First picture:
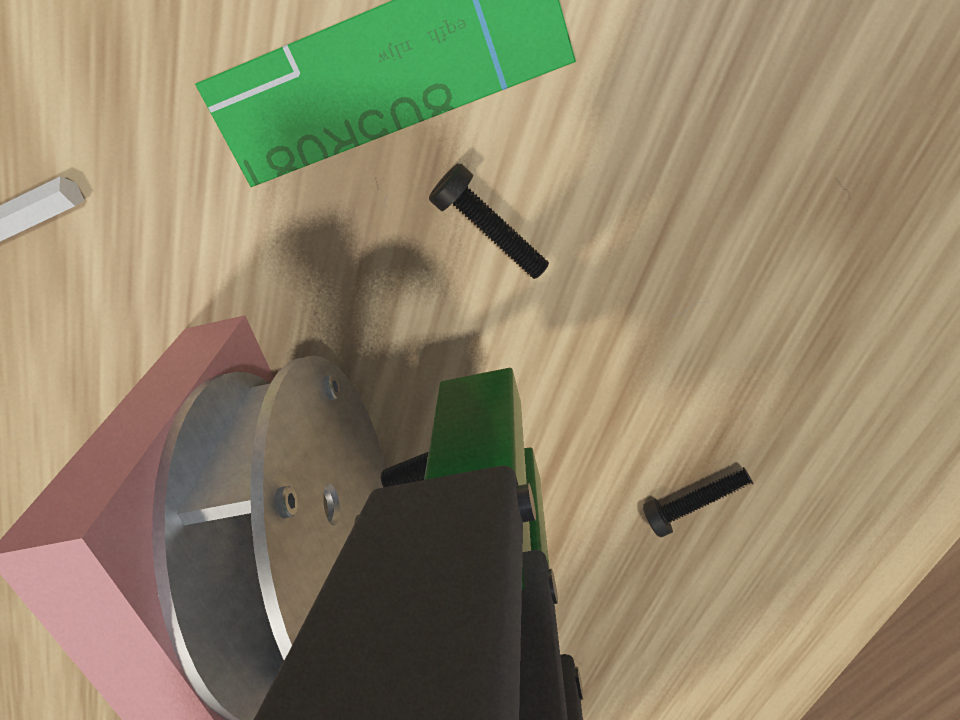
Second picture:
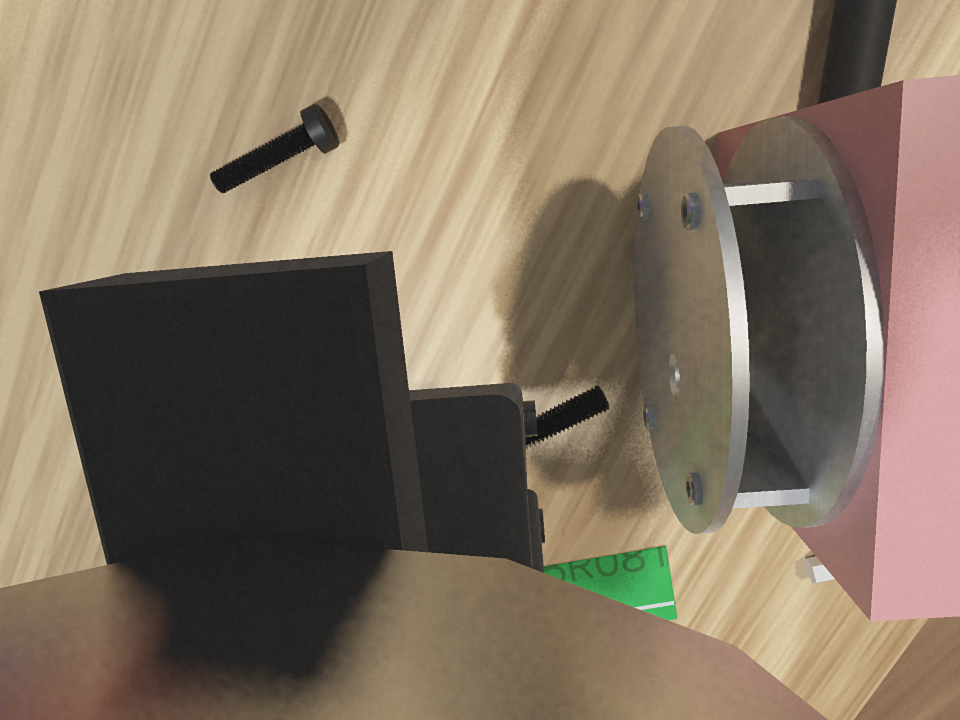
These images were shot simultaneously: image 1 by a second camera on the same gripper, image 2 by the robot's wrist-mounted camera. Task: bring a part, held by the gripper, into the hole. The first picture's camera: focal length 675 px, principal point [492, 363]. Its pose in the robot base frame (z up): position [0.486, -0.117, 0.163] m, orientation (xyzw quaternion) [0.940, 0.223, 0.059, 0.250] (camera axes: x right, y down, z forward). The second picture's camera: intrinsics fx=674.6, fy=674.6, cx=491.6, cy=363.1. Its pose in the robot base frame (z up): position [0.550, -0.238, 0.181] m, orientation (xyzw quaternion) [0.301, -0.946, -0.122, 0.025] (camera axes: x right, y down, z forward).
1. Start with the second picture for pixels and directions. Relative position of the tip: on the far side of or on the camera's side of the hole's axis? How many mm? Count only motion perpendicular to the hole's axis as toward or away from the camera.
Far side, 1.1 mm
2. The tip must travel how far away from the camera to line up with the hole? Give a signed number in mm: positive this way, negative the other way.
-1.1
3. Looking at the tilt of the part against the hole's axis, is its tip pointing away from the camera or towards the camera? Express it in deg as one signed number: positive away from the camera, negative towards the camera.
5
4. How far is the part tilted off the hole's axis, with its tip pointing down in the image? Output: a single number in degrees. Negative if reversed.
-22
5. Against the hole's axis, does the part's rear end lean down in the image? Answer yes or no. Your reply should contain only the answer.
Yes
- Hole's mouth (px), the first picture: [331, 504]
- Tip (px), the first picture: [388, 481]
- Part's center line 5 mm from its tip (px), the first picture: [405, 474]
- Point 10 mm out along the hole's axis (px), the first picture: [373, 496]
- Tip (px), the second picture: [603, 397]
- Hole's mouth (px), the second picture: [674, 376]
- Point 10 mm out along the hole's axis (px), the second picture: [625, 379]
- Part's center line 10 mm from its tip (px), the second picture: [560, 417]
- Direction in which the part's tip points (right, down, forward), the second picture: [0.90, -0.43, 0.06]
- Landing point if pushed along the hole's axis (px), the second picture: [674, 392]
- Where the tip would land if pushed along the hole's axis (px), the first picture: [326, 492]
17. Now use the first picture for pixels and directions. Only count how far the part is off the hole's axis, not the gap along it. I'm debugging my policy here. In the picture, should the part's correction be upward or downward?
Downward
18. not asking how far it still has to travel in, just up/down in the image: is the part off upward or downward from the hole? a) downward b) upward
b
